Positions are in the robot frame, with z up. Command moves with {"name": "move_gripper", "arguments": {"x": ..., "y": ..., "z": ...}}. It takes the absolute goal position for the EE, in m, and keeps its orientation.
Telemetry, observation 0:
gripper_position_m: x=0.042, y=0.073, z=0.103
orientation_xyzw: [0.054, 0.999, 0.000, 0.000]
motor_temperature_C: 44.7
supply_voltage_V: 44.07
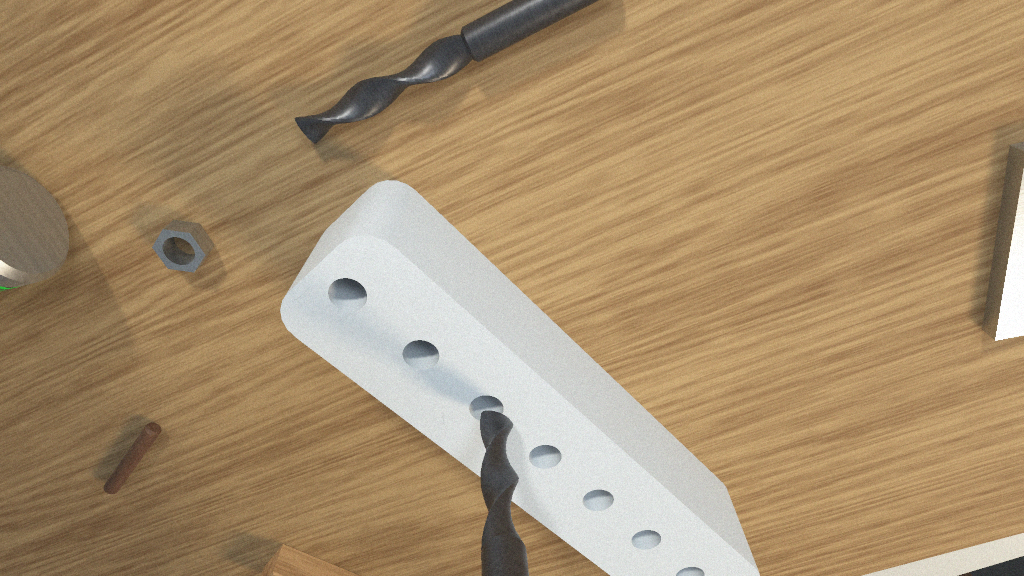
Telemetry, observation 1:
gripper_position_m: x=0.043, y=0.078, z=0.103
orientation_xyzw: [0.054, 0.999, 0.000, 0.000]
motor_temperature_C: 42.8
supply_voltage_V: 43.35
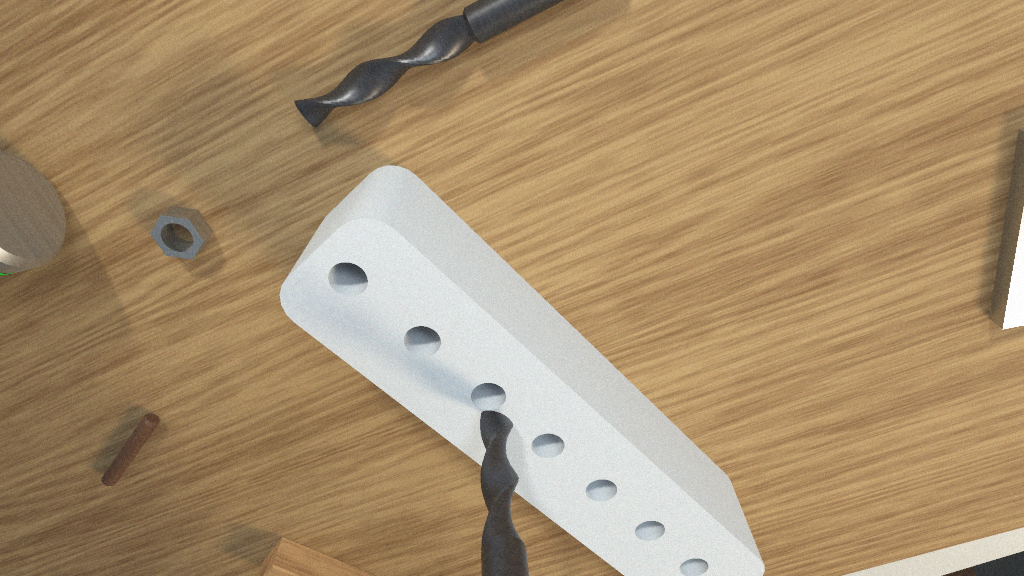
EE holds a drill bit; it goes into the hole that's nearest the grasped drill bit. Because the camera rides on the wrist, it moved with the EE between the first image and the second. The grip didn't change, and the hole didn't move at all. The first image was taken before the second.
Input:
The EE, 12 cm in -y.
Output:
{"name": "move_gripper", "arguments": {"x": 0.043, "y": -0.042, "z": 0.103}}
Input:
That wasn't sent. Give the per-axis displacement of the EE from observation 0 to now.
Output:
x=0.001, y=0.005, z=0.000
